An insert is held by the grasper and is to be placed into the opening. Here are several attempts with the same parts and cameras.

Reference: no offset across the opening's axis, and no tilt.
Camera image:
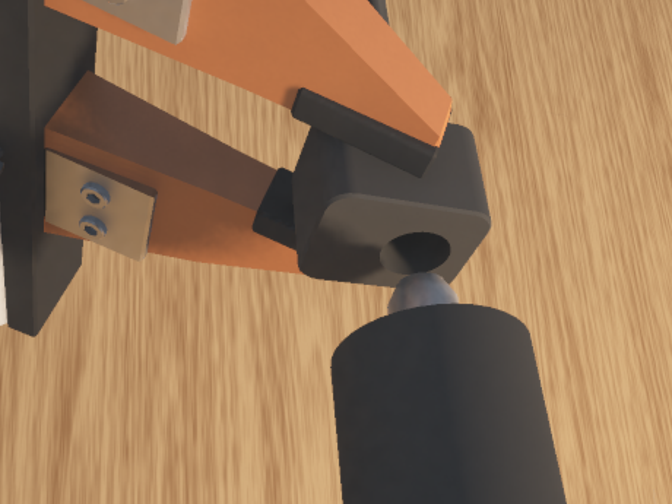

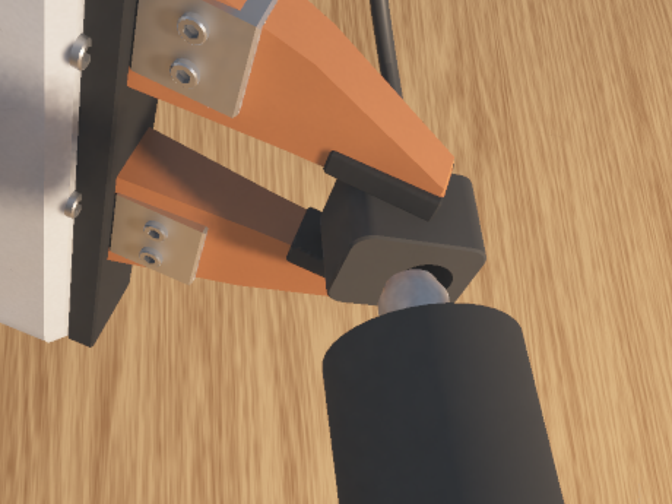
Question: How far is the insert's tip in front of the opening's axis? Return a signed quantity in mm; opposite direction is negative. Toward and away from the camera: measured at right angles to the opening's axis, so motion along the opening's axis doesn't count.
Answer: 24
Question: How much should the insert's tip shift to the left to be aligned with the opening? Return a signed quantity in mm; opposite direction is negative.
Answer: -2
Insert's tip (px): (409, 283)
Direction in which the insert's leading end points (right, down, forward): [-0.14, -0.89, 0.43]

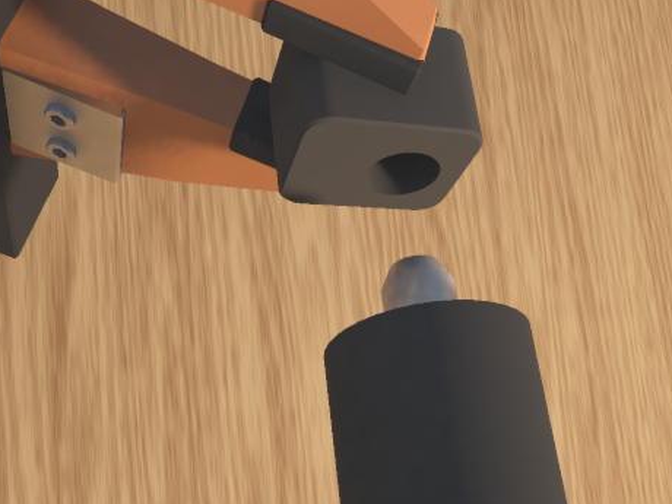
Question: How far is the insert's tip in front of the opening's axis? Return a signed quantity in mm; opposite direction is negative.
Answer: -4
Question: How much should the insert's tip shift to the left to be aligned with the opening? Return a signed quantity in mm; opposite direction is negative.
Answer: 0
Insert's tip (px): (414, 267)
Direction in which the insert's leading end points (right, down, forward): [-0.13, -0.93, 0.34]

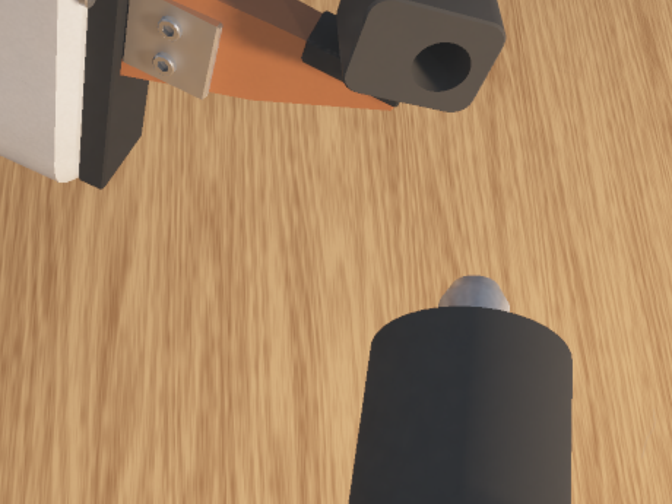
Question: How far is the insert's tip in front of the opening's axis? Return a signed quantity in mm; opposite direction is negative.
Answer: 2
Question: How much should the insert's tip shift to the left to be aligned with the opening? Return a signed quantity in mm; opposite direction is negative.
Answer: -1
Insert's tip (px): (475, 289)
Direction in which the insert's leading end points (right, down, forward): [0.11, -0.88, 0.45]

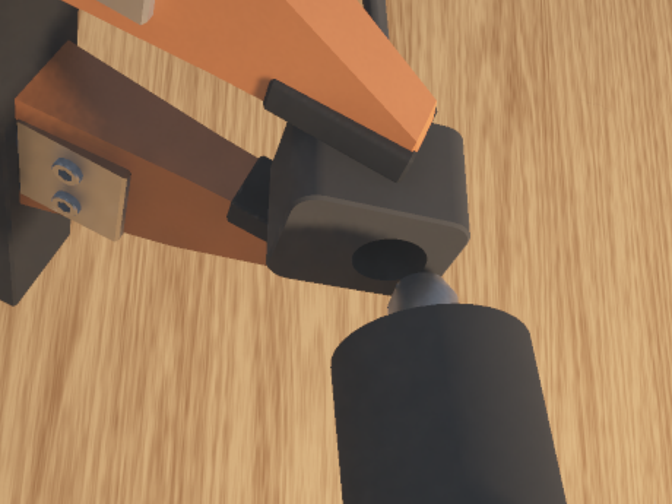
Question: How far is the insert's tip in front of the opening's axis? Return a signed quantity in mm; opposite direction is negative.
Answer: -5
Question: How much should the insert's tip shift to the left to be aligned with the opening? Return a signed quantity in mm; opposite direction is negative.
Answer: 4
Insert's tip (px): (420, 286)
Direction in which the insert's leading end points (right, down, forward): [-0.11, -0.89, 0.45]

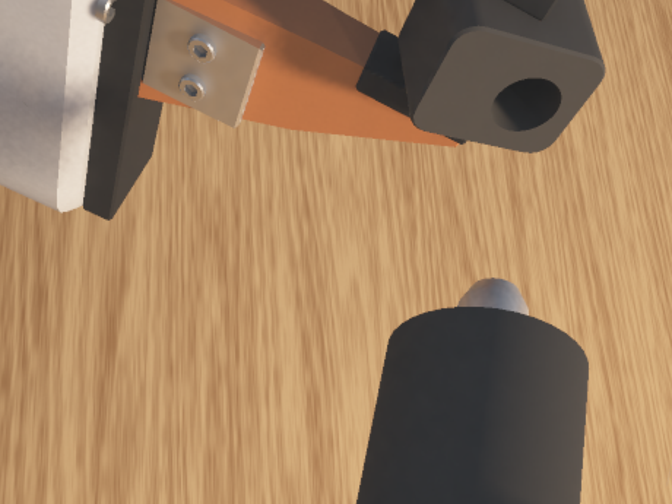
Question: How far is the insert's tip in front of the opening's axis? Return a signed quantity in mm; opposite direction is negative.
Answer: -7
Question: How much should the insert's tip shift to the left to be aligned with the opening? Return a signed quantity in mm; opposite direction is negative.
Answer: -10
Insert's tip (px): (495, 292)
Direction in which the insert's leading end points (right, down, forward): [0.17, -0.87, 0.46]

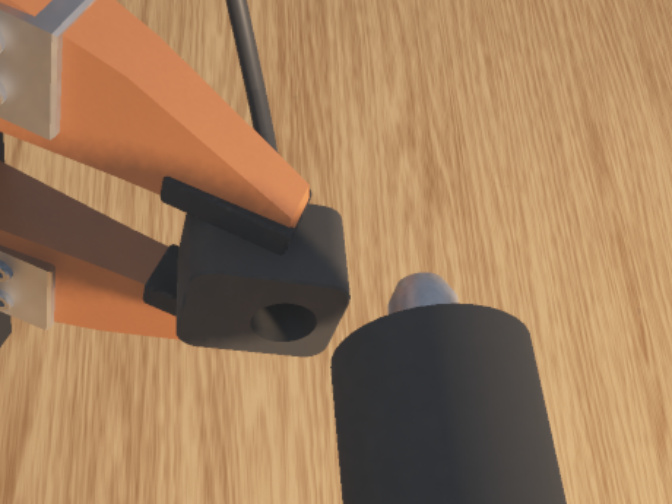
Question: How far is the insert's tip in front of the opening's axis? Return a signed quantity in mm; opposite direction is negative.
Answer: 13
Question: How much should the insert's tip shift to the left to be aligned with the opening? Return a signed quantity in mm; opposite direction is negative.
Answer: 20
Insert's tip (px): (420, 286)
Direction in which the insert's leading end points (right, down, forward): [-0.11, -0.89, 0.45]

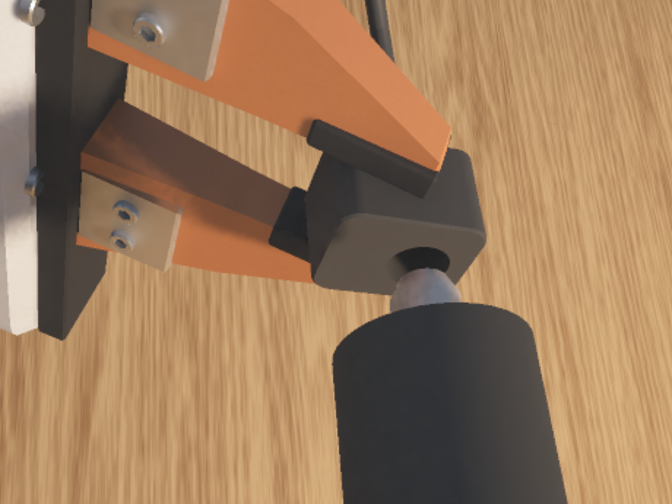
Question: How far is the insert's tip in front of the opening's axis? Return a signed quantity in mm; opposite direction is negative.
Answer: 12
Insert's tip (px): (422, 282)
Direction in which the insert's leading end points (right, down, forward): [-0.10, -0.90, 0.43]
